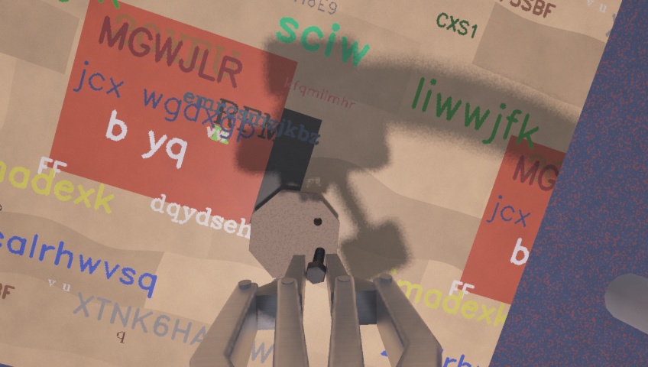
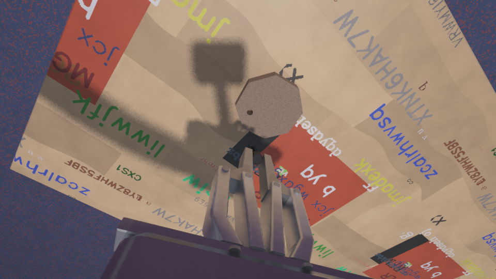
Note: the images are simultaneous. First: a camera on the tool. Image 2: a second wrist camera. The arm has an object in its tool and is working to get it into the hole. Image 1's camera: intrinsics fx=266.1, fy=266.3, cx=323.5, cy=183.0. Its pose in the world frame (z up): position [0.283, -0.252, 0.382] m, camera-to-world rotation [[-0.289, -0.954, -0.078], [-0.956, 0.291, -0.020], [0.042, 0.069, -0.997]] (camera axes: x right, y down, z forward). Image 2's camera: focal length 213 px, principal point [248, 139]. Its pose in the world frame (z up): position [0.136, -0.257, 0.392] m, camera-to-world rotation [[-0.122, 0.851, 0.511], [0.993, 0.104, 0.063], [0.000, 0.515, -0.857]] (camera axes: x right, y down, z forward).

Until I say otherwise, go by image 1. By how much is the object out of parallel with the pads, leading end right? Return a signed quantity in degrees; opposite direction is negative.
7.4
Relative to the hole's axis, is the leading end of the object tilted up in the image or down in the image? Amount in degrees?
up, 8.5°
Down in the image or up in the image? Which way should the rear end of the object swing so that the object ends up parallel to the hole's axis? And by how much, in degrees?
up, 8.5°
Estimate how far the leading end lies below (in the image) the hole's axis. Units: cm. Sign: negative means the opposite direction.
0.12
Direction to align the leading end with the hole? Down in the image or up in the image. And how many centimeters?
up, 0.12 cm
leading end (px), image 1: [320, 251]
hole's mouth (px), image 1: [317, 221]
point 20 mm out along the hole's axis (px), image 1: [318, 227]
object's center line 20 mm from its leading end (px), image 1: [316, 270]
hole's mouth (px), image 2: [249, 112]
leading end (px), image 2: [251, 145]
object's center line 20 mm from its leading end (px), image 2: [255, 157]
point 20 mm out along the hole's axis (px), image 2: [250, 119]
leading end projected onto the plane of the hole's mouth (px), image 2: [250, 111]
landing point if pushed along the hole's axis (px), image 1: [317, 223]
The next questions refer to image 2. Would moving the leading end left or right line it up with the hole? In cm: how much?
left, 0.06 cm
